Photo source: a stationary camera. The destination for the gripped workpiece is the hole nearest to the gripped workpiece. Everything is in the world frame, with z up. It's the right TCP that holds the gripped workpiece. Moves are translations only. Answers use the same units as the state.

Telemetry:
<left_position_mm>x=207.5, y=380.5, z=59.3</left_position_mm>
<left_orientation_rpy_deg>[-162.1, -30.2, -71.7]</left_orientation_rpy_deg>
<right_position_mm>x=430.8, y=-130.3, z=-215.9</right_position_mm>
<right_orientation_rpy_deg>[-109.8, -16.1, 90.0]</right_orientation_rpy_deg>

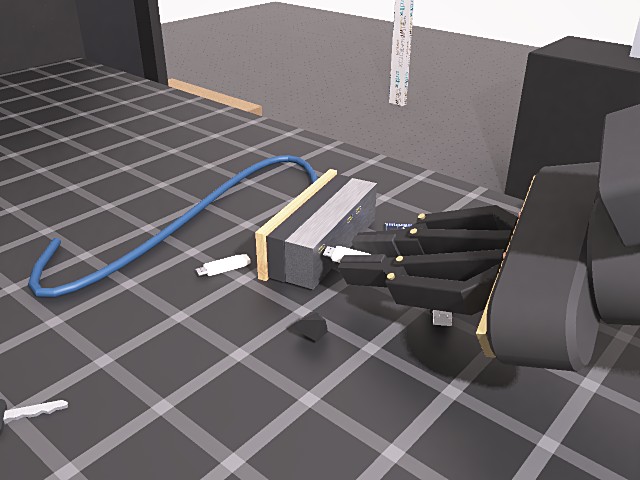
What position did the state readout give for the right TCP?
x=430.8, y=-130.3, z=-215.9
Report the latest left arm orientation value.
[-162.1, -30.2, -71.7]
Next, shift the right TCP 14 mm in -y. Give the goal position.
x=430.8, y=-144.3, z=-215.9
